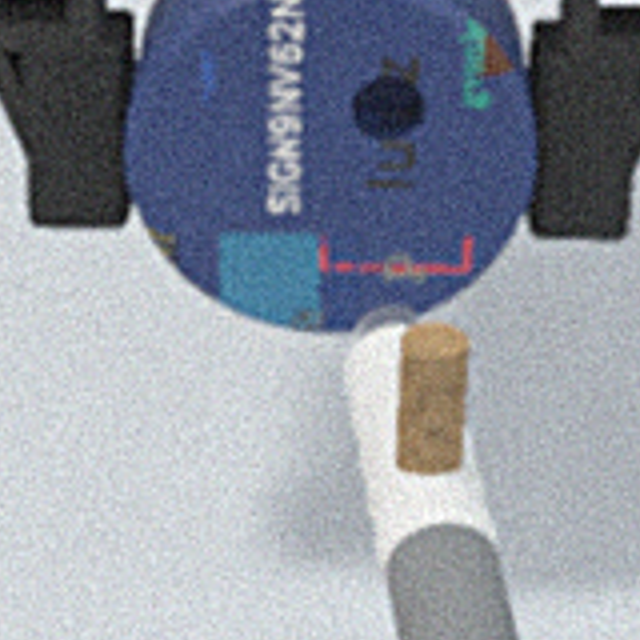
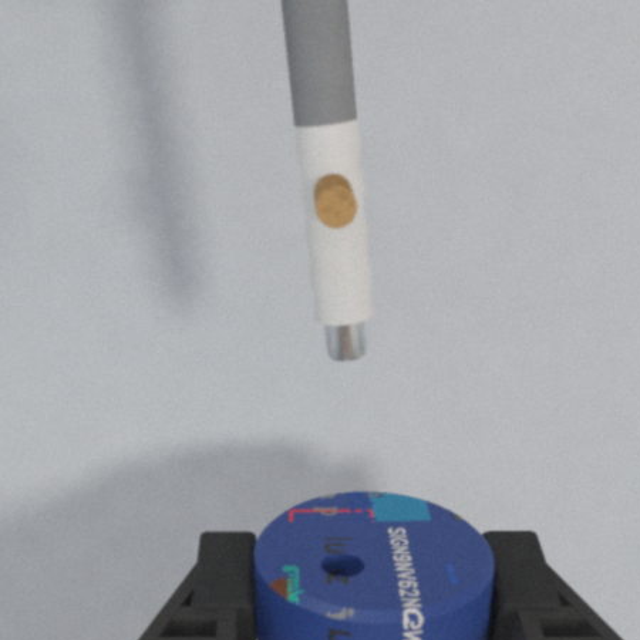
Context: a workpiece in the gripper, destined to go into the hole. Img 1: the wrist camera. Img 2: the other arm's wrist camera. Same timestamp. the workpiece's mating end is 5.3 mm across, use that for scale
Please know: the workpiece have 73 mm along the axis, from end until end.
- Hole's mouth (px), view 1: (388, 110)
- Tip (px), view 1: (388, 332)
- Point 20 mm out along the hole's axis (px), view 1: (390, 231)
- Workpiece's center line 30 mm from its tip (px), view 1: (445, 582)
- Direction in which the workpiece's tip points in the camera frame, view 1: [-0.11, -0.57, 0.81]
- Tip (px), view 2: (347, 355)
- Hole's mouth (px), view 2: (342, 564)
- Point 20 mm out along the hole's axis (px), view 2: (345, 432)
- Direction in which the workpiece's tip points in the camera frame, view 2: [0.12, 0.91, 0.41]
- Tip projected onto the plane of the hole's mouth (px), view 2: (342, 552)
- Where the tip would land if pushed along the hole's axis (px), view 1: (384, 144)
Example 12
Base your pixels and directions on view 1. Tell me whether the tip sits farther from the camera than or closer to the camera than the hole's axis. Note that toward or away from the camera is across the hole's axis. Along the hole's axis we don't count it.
Farther
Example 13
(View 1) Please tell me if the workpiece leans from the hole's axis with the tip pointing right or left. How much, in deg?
Left, 6.3 deg
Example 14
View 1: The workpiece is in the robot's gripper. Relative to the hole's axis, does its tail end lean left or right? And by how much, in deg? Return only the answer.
Right, 6.3 deg
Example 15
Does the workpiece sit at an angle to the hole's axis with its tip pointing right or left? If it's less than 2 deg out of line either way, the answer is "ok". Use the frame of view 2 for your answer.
Right
